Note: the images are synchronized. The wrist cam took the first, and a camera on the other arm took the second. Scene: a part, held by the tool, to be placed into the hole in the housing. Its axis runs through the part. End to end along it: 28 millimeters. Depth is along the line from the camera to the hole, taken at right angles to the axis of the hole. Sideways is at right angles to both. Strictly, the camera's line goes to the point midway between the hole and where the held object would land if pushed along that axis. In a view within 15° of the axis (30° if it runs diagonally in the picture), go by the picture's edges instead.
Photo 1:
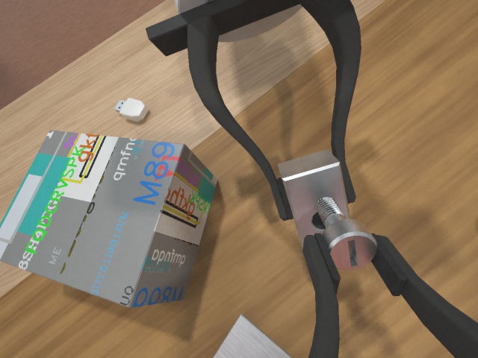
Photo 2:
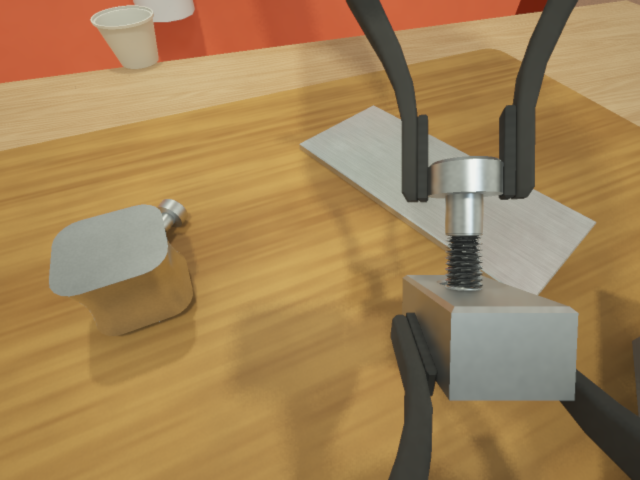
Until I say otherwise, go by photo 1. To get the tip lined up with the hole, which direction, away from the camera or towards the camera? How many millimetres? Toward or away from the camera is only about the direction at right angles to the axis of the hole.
6.7 mm away
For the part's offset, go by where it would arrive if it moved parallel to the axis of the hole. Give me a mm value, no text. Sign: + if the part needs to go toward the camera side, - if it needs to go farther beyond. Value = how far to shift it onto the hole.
-6.7
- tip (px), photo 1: [325, 204]
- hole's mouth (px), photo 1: [324, 220]
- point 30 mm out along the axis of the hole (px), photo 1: [351, 275]
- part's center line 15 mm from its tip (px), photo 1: [338, 228]
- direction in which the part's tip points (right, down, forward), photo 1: [0.00, -0.44, 0.90]
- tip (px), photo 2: [463, 288]
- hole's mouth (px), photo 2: [459, 283]
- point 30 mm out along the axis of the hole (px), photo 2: [462, 157]
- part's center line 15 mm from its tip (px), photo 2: [463, 220]
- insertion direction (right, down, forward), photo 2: [0.00, 1.00, 0.06]
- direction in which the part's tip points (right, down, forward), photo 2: [0.00, 1.00, 0.02]
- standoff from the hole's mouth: 0.3 mm
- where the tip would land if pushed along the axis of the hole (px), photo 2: [463, 289]
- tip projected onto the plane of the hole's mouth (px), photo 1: [325, 204]
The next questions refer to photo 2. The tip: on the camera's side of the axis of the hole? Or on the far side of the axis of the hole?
camera's side
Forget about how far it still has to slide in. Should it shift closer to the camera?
No
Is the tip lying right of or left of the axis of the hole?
right
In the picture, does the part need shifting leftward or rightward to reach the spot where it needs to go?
It needs shifting leftward.
